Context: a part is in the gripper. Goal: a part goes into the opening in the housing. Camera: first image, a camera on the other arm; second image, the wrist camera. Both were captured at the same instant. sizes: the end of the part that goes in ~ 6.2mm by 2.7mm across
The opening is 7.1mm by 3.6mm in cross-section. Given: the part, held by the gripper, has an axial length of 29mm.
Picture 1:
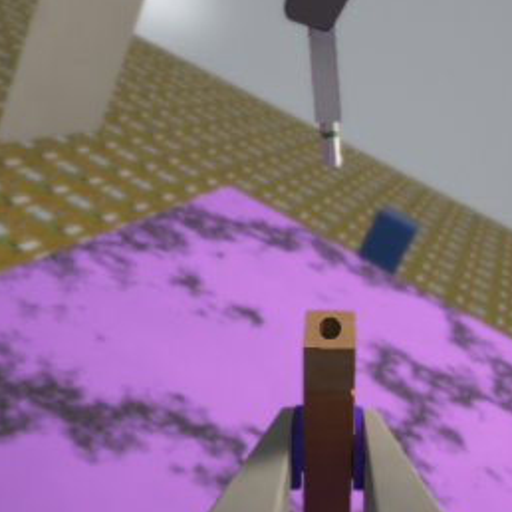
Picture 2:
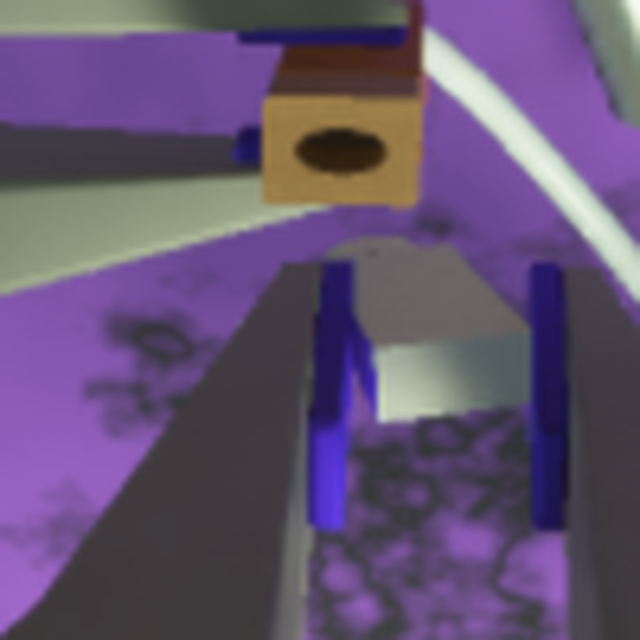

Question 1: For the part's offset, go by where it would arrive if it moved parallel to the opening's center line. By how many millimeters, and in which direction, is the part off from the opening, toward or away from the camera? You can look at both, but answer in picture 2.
1 mm toward the camera
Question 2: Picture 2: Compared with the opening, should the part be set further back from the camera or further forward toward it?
Further back
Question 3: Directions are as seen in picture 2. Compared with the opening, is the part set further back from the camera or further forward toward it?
Further forward
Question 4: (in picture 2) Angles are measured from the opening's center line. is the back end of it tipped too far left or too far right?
right
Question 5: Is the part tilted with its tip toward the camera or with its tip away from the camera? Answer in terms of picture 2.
It's tilted 7° with its tip away from the camera.
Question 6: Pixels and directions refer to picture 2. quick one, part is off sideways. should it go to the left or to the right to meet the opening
to the left
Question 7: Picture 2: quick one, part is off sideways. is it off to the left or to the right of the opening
to the right
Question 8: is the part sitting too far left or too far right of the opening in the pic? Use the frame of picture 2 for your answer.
too far right
